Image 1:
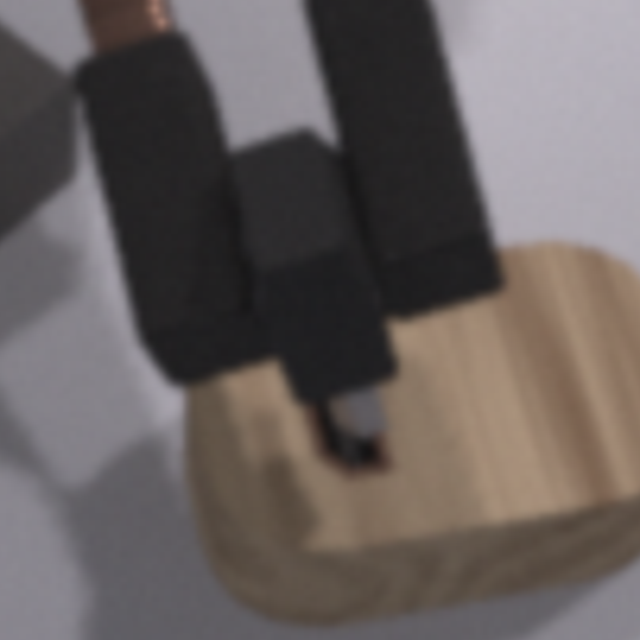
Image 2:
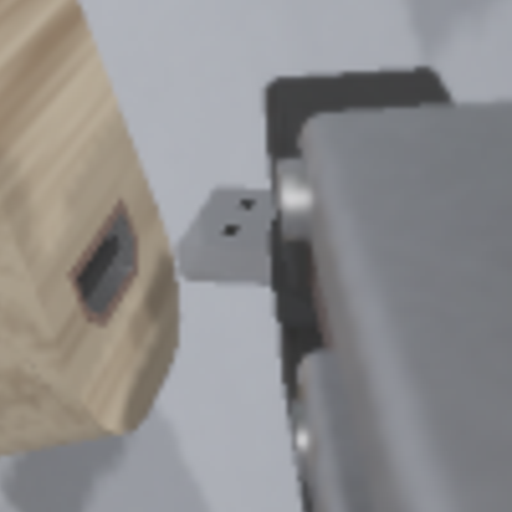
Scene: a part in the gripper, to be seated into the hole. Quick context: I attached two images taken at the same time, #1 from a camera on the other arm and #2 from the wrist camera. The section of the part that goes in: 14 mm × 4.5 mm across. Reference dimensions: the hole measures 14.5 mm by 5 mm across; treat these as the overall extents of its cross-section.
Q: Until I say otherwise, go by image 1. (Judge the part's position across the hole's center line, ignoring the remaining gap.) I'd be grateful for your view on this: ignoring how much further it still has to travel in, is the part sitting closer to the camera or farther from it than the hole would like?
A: closer

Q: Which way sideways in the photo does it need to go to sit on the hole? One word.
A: left

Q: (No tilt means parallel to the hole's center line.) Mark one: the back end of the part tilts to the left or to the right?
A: left

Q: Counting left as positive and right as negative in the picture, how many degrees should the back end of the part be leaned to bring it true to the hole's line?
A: -15.0°

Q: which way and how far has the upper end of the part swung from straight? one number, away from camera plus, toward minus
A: -5.4°

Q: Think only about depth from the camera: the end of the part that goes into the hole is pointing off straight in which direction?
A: Away from the camera
